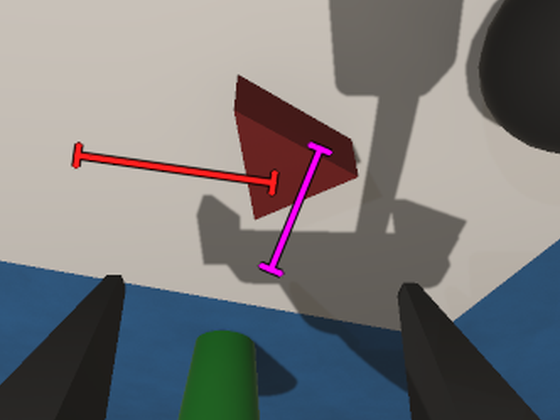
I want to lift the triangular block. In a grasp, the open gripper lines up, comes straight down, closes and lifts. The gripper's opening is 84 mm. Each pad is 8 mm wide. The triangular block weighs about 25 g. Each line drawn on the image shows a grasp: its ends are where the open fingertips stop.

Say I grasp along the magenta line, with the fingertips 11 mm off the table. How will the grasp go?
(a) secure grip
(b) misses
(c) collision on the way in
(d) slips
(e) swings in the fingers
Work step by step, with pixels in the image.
Open fingertips: (270, 269) and (320, 148)
Way in: a finger hits the triangular block at (317, 161).
Answer: c
